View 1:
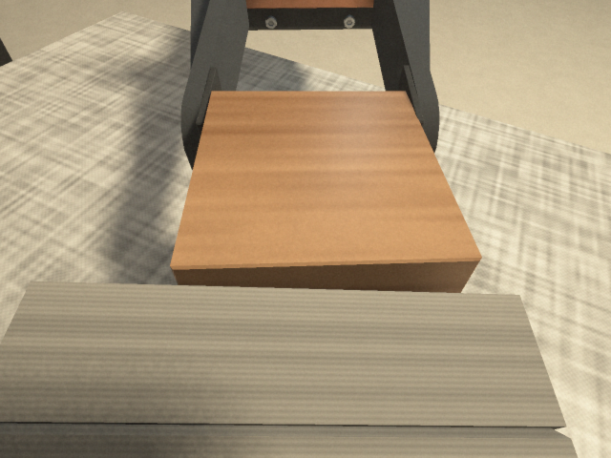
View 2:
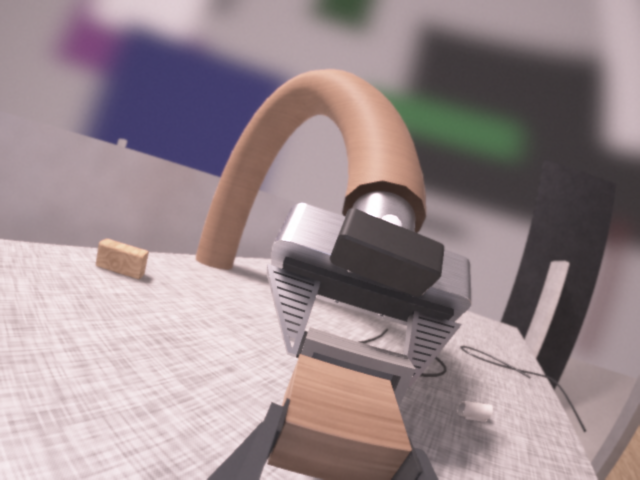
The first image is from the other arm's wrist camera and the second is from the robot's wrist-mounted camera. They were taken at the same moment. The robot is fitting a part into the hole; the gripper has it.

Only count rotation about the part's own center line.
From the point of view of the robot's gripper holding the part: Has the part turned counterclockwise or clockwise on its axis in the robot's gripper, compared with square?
counterclockwise

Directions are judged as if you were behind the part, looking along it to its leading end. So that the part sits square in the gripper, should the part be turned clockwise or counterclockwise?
clockwise
